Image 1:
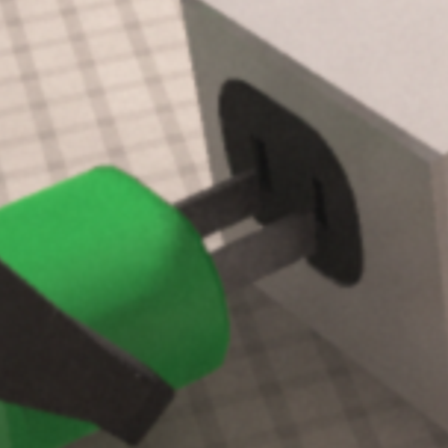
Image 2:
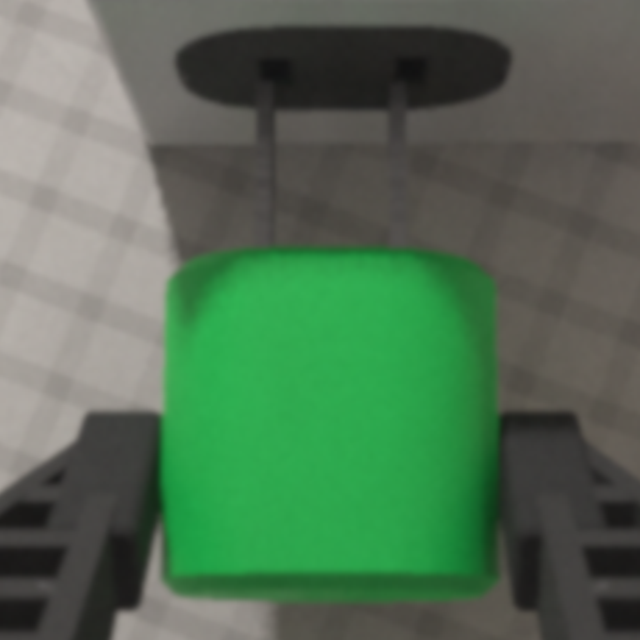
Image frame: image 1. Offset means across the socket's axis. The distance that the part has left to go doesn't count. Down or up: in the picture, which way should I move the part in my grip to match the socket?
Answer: up
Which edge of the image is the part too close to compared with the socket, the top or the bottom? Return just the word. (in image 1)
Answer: bottom
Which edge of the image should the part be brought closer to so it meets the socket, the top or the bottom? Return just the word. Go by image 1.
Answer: top
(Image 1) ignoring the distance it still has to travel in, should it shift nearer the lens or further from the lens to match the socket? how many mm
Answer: nearer the lens, 3.8 mm
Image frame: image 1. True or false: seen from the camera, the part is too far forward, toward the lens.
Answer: False
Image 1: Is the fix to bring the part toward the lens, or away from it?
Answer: Toward the lens, 3.8 mm.
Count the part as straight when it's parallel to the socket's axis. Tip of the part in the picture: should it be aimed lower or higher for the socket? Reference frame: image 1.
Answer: higher
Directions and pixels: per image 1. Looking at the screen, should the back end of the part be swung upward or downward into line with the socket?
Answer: downward
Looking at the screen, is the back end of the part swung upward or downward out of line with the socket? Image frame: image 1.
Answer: upward
